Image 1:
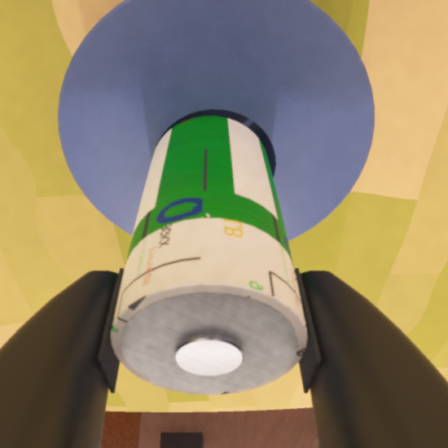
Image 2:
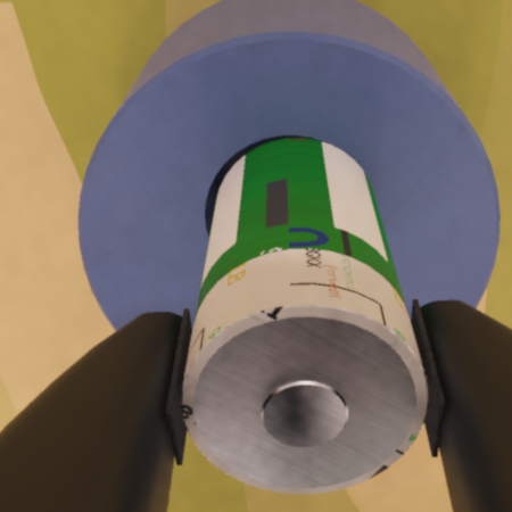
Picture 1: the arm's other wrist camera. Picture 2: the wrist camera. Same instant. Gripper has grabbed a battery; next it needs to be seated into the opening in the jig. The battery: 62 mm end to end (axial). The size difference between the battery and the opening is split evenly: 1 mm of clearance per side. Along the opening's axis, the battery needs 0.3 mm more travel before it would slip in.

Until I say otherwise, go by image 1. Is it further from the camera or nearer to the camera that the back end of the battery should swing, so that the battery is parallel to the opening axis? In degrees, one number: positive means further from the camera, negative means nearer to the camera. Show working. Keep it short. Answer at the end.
Tip at (210, 168)
50 mm back along its center line: (209, 302)
If it were straight, that would be at (210, 300)
The difference has a component of 1.6 px further from the camera
At about 3.57 px/mm, that's 1.6 / 3.57 = 0.4 mm
Its back end leans asin(0.4 / 50) = 0° that way
Final answer: 0
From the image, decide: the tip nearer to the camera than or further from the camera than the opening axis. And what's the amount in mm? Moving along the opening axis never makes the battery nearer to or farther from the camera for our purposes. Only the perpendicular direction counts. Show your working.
Image 1: tip at (210, 168), opening at (214, 166)
Image 2: tip at (295, 216), opening at (289, 218)
Let g be the gap along the axis, d the offset away from image 1's camera, and s the offset to the right in image 1
s ≈ -1.2 mm
In image 1 it looks 0.6 mm out along the axis: 0.47 g + 0.88 d + 0.01 s = 0.6
In image 2 it looks -0.4 mm out along the axis: 0.43 g - 0.9 d + 0.04 s = -0.4
Solving: g = 0.3 mm, d = 0.5 mm
Final answer: 0.5 mm further
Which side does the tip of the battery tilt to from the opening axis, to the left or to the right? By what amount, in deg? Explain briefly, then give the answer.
Tip at (210, 168)
50 mm back along its center line: (209, 302)
If it were straight, that would be at (210, 300)
The difference has a component of 1.4 px to the left
At about 5.43 px/mm, that's 1.4 / 5.43 = 0.3 mm
Its back end leans asin(0.3 / 50) = 0° that way
Final answer: 0 deg
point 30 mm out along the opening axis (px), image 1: (216, 230)
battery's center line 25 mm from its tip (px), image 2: (298, 276)
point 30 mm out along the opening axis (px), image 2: (291, 295)
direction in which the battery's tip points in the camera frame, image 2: [0.01, -0.57, 0.82]
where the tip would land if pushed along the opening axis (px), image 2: (295, 215)
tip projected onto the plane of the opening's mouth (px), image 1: (210, 168)
